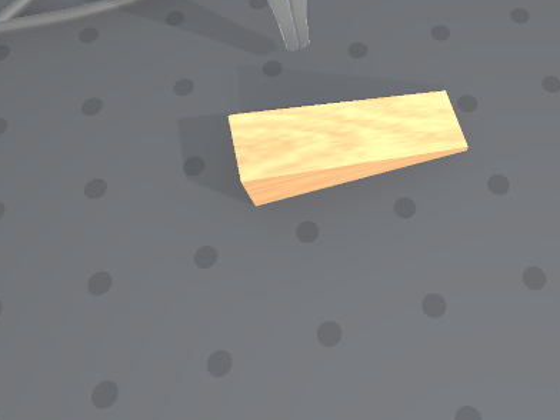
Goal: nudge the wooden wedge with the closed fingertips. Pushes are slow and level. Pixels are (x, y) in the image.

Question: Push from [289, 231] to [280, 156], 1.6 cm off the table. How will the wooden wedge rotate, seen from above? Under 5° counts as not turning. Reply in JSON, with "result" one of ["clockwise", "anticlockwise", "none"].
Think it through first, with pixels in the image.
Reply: In the image, it goes mostly up.
The center of mass is at [326, 145]. Projected to the push's height, it's at [324, 135].
The push's line passes left of the center of mass.
Pushing up, left of the center of mass, turns it clockwise.
Answer: {"result": "clockwise"}
